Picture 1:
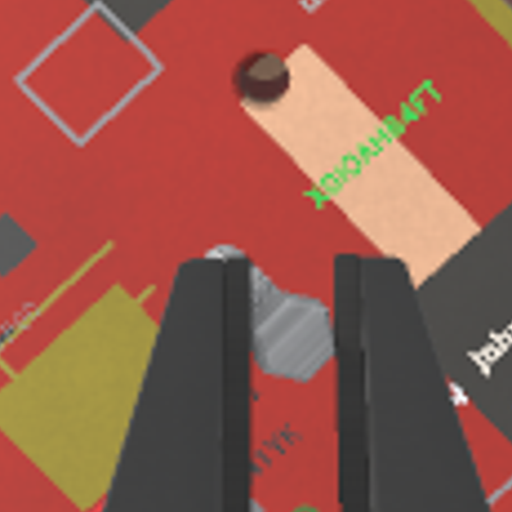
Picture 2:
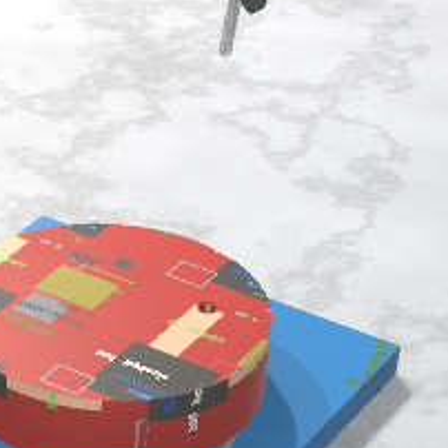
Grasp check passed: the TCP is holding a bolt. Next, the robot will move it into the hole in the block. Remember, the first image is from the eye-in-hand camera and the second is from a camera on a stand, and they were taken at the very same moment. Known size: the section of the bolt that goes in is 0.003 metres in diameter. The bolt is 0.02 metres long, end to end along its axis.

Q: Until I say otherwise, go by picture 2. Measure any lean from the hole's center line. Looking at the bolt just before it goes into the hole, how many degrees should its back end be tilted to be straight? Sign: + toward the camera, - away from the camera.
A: -13°
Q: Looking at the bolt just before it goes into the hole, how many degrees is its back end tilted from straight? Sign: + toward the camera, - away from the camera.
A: +13°
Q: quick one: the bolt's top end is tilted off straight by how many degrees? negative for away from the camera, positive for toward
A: +13°
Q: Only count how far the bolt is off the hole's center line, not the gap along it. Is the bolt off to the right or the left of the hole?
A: It's off to the left.
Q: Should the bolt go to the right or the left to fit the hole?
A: It should go to the right.
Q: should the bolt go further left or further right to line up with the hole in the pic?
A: further right
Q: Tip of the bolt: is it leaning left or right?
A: Left.
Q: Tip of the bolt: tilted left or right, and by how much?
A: Left by 5°
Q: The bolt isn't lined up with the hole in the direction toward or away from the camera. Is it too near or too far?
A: Too far
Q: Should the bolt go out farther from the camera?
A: No
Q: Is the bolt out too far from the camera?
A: Yes
